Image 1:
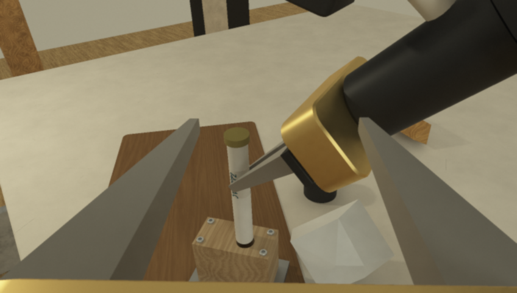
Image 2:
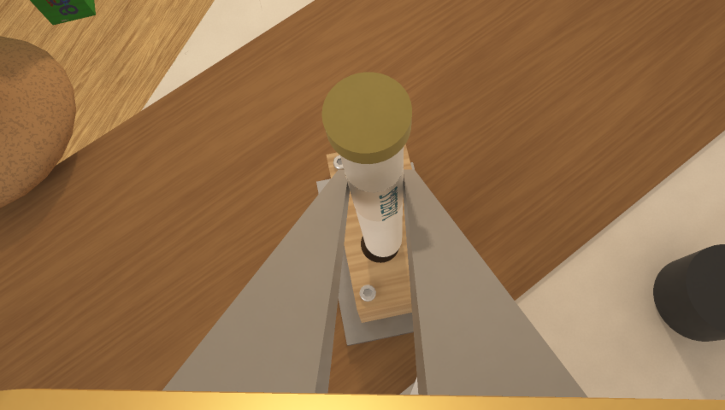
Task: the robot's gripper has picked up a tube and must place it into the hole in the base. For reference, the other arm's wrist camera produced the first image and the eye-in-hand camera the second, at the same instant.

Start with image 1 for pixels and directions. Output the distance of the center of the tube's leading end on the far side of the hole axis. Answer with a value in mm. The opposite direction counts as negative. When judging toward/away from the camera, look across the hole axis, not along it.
1.8
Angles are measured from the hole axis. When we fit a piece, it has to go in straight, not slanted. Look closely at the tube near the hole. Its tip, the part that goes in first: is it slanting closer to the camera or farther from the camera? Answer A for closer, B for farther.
B
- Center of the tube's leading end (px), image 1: [244, 238]
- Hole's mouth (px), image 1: [245, 241]
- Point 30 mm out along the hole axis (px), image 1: [243, 215]
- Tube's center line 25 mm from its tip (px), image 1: [243, 217]
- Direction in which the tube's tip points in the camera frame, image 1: [0.02, 0.82, 0.58]
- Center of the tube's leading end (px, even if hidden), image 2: [383, 239]
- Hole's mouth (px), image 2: [380, 243]
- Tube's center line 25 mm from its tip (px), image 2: [381, 222]
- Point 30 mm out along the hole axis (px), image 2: [380, 222]
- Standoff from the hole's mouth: 2.1 mm
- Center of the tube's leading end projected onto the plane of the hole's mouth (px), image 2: [383, 240]
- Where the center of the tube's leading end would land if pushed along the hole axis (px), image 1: [244, 239]
